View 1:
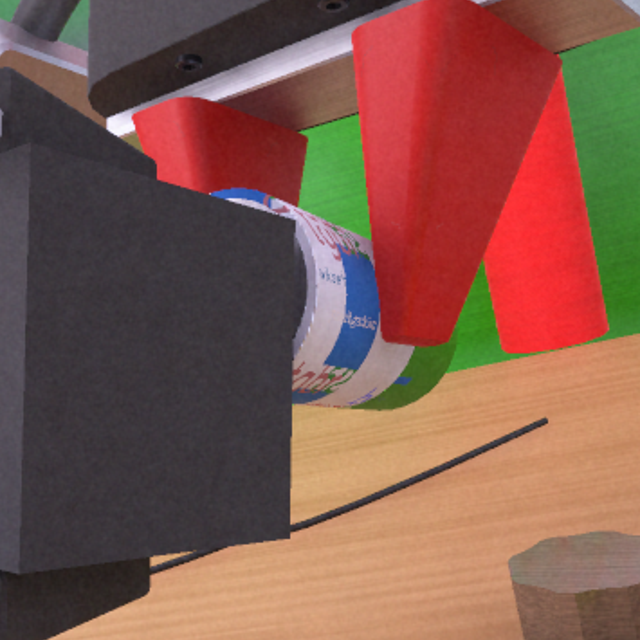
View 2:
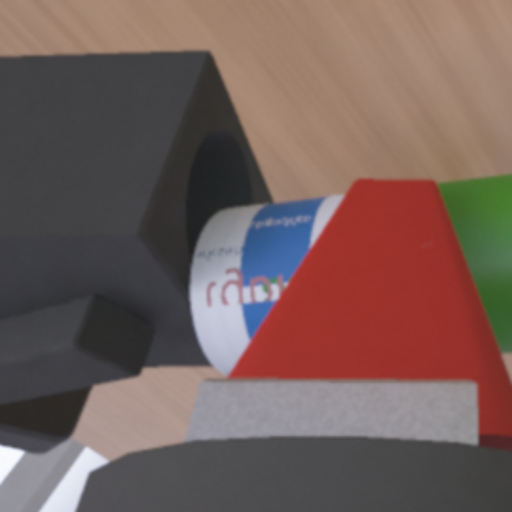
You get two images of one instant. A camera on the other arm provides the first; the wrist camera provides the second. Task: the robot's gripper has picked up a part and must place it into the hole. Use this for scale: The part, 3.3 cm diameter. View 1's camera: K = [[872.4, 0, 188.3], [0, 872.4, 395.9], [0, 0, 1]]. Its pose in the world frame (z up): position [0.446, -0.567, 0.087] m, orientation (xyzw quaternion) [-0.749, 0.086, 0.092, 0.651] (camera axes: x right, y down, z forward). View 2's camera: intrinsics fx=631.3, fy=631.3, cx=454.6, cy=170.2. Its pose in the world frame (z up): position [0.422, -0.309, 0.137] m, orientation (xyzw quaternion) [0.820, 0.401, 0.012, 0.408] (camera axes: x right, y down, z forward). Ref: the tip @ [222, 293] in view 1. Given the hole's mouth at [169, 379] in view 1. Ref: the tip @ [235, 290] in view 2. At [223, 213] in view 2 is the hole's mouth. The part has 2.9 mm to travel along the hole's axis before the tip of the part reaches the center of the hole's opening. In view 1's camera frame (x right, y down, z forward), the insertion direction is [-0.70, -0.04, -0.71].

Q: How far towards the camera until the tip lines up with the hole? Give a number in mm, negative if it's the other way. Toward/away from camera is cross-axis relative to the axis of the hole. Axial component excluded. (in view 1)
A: -6.5
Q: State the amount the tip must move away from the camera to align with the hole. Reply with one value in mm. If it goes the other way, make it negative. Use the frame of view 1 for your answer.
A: 6.5
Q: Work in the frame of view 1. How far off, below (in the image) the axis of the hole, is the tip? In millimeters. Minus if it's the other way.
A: -14.3
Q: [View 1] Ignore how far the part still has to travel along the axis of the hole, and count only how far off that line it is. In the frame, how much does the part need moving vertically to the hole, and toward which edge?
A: 14.3 mm, toward the bottom edge
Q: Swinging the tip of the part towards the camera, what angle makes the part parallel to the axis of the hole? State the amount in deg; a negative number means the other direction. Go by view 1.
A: -9
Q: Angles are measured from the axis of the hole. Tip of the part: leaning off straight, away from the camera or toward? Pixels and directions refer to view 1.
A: Toward
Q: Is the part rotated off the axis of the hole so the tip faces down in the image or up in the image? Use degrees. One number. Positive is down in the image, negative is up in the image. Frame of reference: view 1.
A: -1
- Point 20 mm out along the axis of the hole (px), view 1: [251, 384]
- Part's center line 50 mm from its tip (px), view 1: [359, 327]
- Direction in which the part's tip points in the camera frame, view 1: [-0.59, -0.04, -0.81]
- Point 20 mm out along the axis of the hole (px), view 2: [321, 210]
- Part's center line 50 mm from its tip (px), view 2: [482, 264]
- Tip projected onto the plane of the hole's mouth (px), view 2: [221, 291]
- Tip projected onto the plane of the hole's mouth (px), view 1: [209, 291]
